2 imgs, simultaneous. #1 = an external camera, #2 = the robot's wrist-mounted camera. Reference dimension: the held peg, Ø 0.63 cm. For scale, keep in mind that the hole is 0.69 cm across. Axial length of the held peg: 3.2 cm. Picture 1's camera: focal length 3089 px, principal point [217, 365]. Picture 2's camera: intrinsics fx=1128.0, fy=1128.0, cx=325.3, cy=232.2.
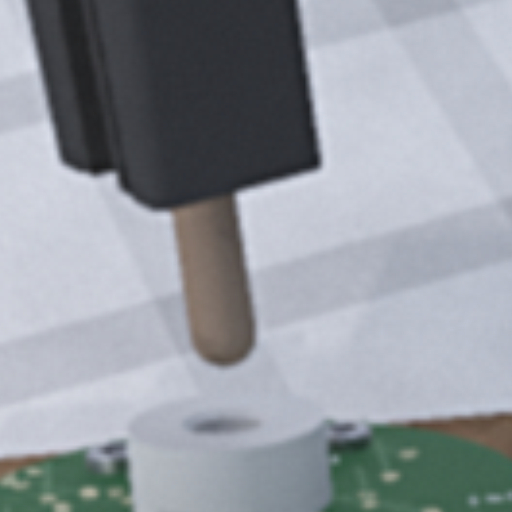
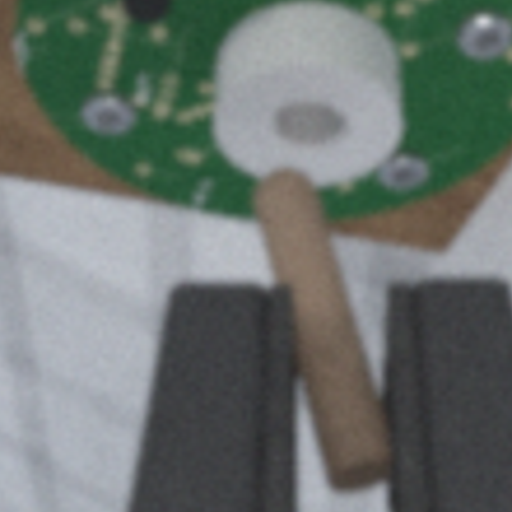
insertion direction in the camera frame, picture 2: [-0.01, -0.82, 0.57]
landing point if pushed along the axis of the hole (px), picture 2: [279, 127]
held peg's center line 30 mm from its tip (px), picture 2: [357, 453]
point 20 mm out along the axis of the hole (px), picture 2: [309, 297]
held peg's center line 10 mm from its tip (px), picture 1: [212, 261]
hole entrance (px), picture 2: [308, 129]
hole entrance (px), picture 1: [225, 420]
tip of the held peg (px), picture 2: [279, 175]
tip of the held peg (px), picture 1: [228, 366]
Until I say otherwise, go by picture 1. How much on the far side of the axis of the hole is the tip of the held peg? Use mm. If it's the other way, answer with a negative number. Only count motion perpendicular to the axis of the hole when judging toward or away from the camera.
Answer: -2.8
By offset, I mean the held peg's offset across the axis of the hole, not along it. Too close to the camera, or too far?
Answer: Too close.
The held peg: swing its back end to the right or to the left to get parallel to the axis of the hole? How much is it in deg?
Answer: right, 4°
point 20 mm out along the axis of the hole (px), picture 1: [209, 217]
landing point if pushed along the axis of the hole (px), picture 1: [233, 428]
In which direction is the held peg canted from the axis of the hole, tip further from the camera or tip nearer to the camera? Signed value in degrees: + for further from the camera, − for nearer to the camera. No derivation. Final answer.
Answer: -13
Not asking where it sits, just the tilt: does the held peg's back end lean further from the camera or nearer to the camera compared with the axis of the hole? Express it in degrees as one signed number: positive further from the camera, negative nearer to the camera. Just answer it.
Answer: 13
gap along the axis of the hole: 6.1 mm
